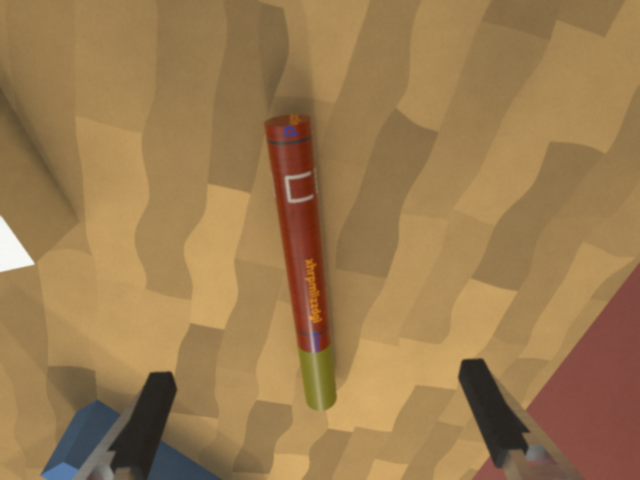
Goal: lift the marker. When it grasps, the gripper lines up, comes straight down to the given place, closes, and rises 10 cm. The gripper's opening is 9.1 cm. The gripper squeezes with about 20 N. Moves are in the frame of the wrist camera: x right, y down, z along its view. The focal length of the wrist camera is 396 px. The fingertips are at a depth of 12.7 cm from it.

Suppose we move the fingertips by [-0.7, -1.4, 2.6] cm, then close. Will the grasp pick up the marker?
No

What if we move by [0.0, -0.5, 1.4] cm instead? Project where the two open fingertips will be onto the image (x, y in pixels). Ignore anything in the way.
[189, 353] and [445, 342]

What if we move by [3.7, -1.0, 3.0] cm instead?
[298, 327] and [525, 318]
